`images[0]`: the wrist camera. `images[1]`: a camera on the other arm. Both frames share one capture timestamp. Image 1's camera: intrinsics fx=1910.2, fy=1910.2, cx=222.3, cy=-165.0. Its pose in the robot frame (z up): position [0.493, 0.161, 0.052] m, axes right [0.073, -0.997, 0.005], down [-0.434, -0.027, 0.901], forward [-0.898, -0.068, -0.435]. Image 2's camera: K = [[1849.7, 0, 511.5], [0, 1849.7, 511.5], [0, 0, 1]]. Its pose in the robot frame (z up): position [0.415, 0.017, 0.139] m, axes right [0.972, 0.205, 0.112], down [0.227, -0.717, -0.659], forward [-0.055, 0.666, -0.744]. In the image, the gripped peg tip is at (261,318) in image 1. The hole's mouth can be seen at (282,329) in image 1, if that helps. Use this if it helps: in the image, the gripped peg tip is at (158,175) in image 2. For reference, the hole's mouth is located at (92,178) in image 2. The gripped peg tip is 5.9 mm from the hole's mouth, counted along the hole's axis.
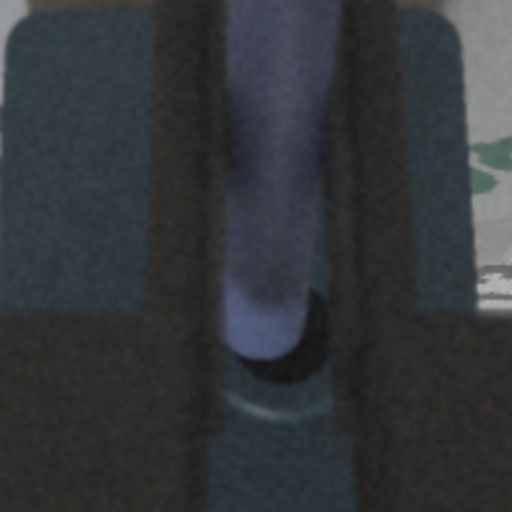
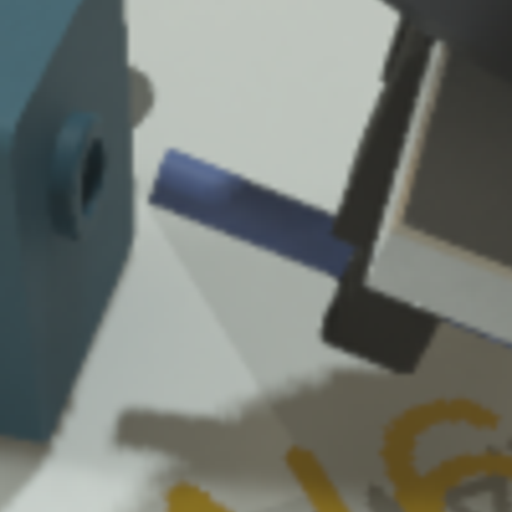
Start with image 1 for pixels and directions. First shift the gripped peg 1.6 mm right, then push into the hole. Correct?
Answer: No. Tilt the gripped peg's rear end 15° down in the image, pivoting on its leading end. Then make that move, and guide it straight in.
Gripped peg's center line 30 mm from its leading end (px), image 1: (279,64)
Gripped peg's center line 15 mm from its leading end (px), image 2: (307,235)
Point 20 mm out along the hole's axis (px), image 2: (302,215)
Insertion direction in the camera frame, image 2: [-0.98, -0.17, 0.01]
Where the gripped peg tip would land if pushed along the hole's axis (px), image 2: (97,164)
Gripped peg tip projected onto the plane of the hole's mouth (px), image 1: (259,335)
